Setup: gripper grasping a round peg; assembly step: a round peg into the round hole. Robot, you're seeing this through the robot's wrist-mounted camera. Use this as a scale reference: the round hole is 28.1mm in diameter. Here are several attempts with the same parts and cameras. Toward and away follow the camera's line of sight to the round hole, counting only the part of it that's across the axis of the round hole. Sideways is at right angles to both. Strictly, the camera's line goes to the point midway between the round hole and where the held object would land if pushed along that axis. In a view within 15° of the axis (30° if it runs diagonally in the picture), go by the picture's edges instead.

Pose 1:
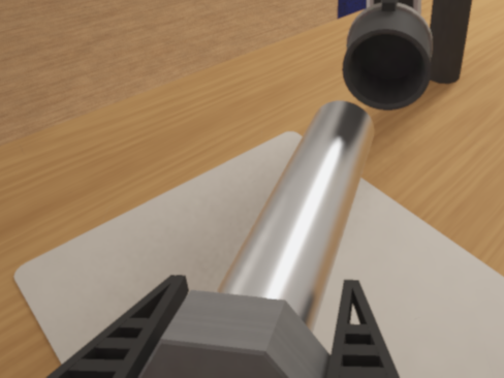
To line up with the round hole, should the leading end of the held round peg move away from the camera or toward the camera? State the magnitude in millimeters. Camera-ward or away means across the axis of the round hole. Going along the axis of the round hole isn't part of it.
Toward, 26.4 mm
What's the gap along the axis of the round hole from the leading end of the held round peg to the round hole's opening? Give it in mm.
1.3 mm

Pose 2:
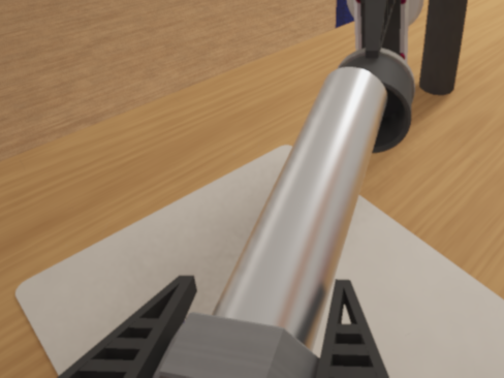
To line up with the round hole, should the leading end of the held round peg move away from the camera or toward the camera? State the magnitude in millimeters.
Away, 11.3 mm
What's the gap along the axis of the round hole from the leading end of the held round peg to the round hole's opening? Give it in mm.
4.5 mm

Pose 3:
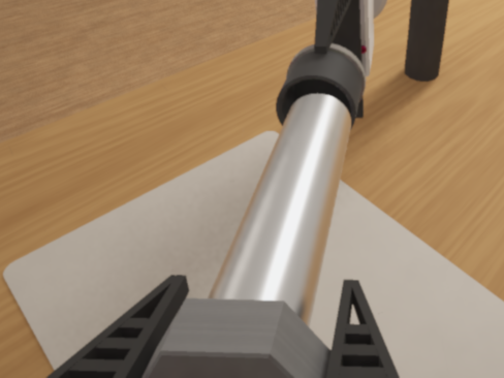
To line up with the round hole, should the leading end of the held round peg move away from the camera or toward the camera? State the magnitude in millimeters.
Away, 3.6 mm
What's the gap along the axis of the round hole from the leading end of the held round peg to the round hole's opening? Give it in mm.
11.5 mm

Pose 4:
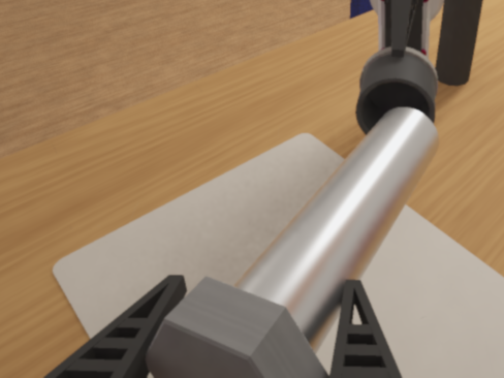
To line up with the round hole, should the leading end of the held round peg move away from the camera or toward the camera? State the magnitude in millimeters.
Away, 1.3 mm
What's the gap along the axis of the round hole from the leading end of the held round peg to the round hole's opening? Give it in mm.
17.3 mm

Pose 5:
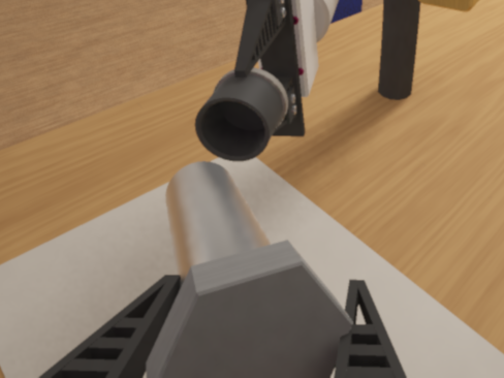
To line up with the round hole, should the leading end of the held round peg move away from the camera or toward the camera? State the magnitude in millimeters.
Toward, 5.3 mm
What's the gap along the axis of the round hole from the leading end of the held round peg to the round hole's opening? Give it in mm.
35.0 mm

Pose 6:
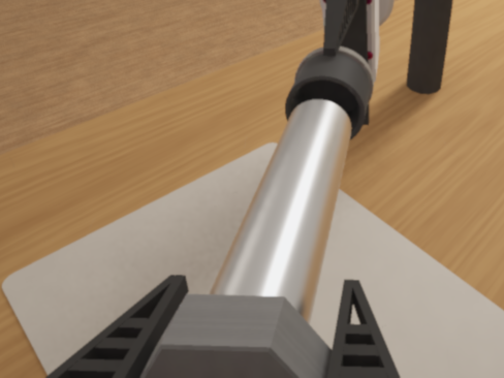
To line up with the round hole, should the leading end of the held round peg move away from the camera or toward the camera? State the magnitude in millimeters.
0.0 mm
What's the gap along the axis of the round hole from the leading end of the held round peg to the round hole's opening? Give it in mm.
11.6 mm

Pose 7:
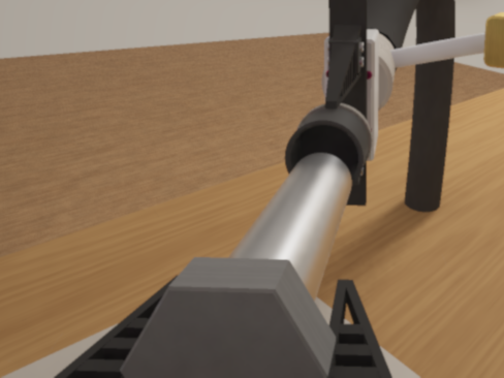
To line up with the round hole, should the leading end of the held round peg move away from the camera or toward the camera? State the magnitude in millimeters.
Toward, 5.7 mm
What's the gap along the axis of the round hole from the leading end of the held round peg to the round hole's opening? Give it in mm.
9.2 mm
